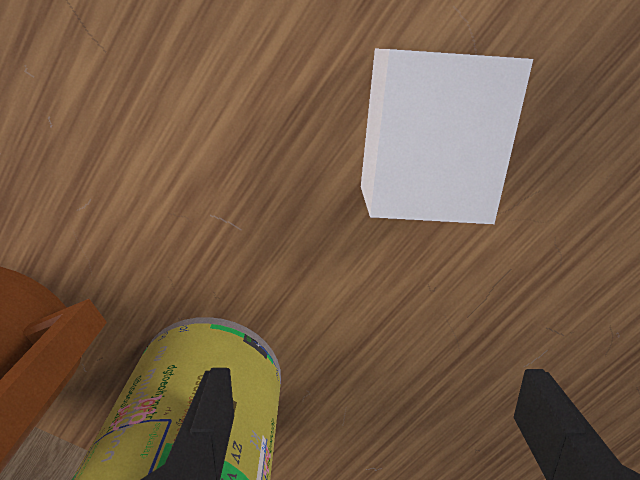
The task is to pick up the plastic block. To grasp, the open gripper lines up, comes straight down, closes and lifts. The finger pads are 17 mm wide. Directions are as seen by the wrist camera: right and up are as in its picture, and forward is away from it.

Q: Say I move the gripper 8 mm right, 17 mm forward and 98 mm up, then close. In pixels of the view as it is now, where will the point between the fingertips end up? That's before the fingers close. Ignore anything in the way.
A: [392, 95]

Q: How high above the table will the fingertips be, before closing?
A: 7 mm

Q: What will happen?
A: It's held firmly, and lifts cleanly.
